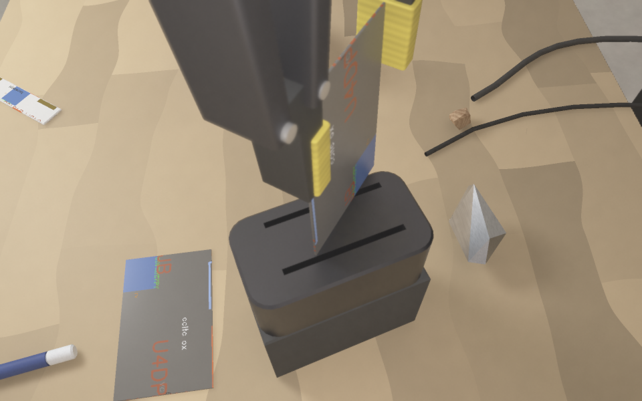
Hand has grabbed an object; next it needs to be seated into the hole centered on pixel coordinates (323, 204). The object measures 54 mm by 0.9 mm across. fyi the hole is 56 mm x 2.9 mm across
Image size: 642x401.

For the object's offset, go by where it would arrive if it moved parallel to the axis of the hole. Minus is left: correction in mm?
-9.8 mm
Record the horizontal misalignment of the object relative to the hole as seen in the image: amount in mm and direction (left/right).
9.8 mm right
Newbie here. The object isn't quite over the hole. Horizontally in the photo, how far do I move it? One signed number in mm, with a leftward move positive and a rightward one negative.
+9.8 mm
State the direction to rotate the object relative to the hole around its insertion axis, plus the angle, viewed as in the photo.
clockwise, 38°
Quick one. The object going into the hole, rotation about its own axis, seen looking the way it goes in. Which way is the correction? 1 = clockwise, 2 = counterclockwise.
1
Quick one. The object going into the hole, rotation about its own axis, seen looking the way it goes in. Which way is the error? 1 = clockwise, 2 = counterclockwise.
2
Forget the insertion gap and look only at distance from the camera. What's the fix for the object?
Move it away from the camera.
